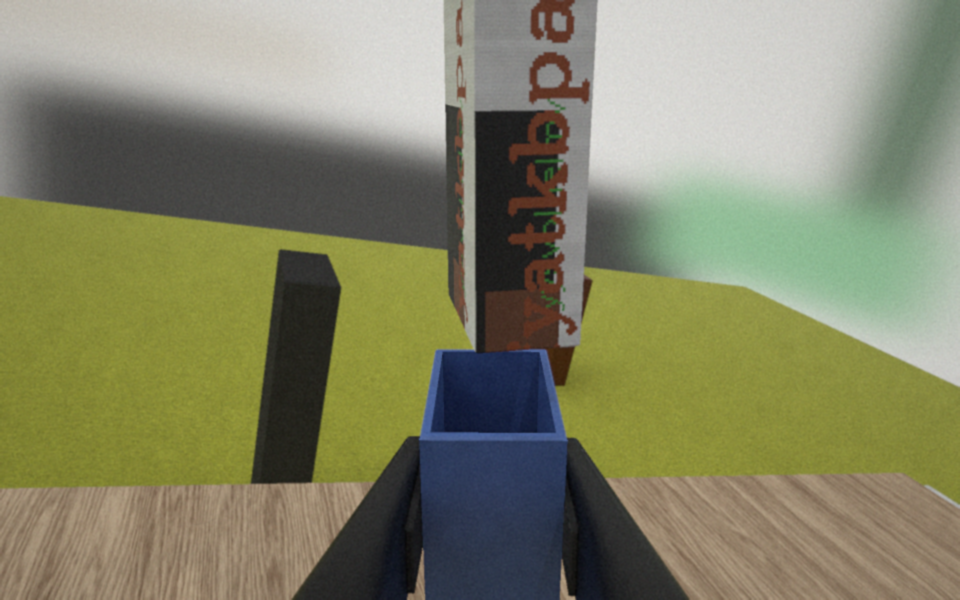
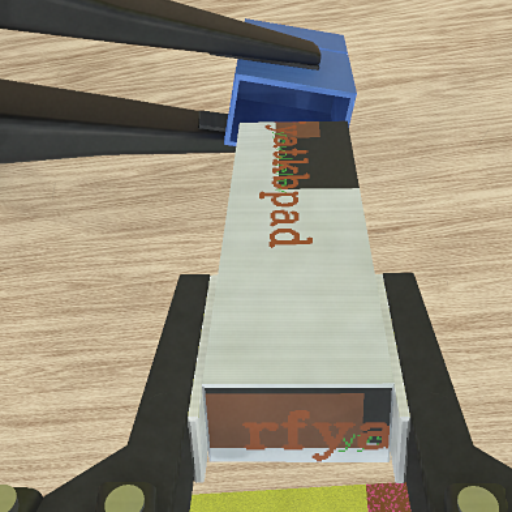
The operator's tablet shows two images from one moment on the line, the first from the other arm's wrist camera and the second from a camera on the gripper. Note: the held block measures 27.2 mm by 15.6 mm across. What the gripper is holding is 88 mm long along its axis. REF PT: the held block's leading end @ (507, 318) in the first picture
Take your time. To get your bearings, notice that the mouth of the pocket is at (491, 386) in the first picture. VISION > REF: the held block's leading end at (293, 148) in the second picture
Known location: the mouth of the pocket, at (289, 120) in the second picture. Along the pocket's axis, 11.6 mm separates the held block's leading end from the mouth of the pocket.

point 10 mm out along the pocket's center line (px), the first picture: (492, 331)
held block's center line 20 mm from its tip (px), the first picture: (508, 197)
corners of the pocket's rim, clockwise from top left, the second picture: (239, 80), (350, 98), (336, 158), (229, 141)
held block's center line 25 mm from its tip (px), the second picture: (294, 199)
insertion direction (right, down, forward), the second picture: [0.03, -0.42, 0.91]
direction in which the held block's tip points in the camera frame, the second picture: [0.03, -0.42, 0.91]
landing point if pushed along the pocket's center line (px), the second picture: (293, 129)
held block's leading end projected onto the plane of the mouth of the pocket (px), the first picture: (506, 382)
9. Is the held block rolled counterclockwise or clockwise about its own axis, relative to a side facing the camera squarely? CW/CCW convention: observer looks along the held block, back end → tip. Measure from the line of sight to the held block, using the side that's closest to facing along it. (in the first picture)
counterclockwise
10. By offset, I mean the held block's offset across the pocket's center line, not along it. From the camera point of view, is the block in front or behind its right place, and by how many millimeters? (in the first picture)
Behind, 1.8 mm
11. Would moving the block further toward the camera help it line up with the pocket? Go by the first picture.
Yes
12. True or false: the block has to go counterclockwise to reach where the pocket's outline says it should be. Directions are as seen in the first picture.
False.
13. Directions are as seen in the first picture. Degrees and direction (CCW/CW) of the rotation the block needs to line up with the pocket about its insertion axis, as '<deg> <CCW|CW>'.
11 CW
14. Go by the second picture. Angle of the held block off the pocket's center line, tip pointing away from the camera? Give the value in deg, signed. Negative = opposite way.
0
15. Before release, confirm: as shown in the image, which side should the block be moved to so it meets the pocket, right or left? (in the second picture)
Left
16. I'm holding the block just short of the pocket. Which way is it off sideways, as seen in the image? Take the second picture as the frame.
Right.
